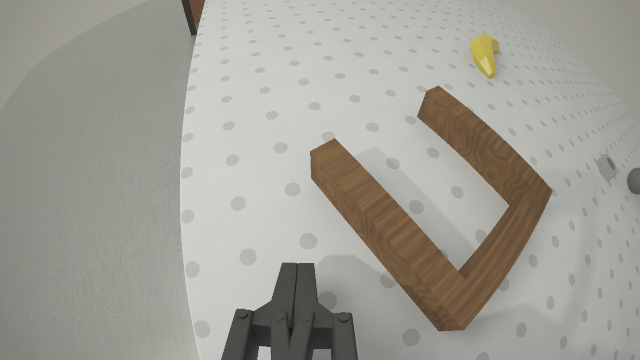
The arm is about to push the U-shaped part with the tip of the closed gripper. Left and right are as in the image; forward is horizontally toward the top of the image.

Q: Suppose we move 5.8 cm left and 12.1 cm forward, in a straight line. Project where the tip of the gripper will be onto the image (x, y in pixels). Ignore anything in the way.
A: (234, 114)

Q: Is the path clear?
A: Yes.

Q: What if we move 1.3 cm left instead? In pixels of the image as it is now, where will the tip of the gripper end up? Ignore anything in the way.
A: (274, 274)

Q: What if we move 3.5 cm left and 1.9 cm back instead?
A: (231, 306)
